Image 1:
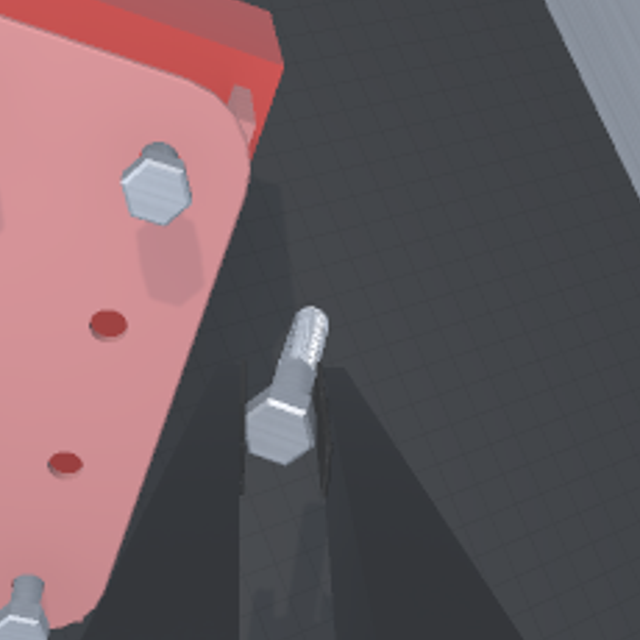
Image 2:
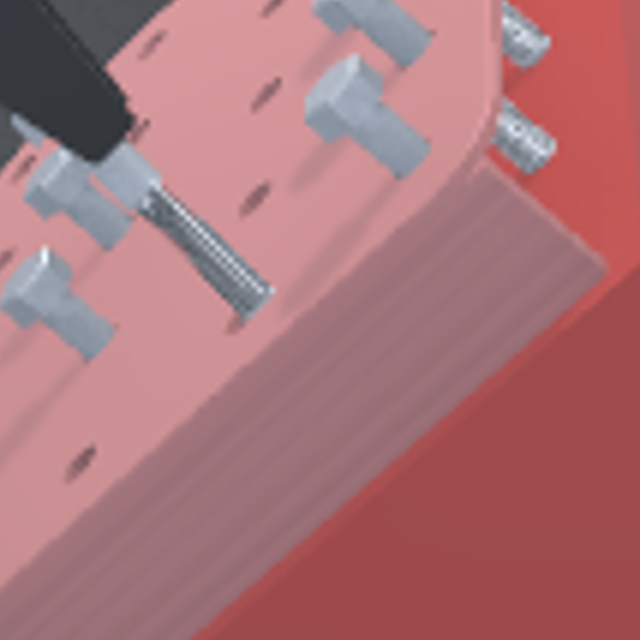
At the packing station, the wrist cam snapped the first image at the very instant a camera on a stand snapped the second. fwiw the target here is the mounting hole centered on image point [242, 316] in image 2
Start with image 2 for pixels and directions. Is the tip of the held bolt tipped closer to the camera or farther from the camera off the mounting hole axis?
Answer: Closer
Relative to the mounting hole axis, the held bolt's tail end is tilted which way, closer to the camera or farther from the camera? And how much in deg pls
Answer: Farther, 13°
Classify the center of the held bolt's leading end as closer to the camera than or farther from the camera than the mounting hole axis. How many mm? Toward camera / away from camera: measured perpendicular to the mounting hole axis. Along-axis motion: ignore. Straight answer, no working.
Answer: Closer, 34.4 mm
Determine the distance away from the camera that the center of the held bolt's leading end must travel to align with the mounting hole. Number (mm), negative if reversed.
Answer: 34.4
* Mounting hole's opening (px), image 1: x=108, y=326
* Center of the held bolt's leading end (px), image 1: x=311, y=322
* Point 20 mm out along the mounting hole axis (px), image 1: x=99, y=387
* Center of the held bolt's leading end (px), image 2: x=260, y=306
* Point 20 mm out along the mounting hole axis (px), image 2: x=122, y=212
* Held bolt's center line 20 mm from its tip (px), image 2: x=135, y=183
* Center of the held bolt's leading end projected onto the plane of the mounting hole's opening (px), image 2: x=320, y=358
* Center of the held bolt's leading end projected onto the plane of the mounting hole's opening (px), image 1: x=306, y=297
